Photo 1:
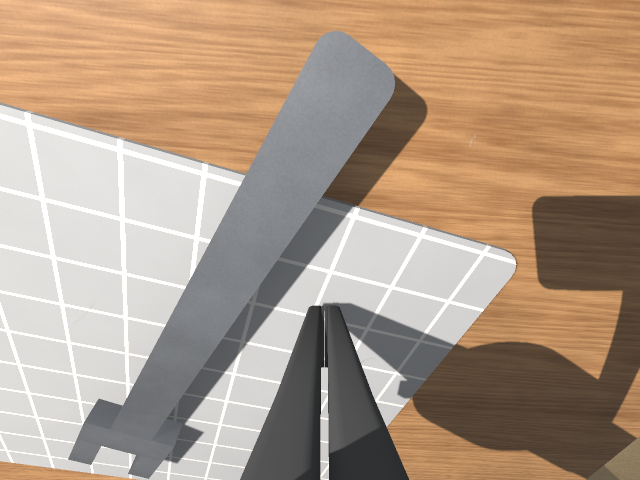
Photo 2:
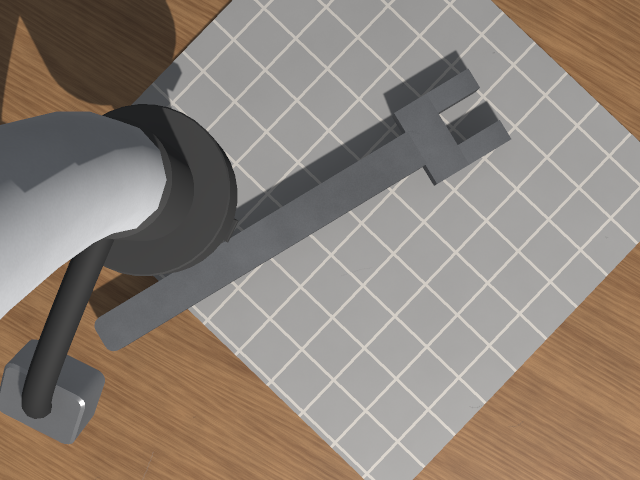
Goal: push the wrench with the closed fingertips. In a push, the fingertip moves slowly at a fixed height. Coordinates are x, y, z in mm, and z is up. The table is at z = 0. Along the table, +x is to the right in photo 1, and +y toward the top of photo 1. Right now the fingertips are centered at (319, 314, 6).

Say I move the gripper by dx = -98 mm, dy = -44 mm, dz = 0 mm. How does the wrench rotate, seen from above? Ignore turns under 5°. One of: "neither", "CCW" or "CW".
neither

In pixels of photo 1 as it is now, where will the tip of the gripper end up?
(138, 367)

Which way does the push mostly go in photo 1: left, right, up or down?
left
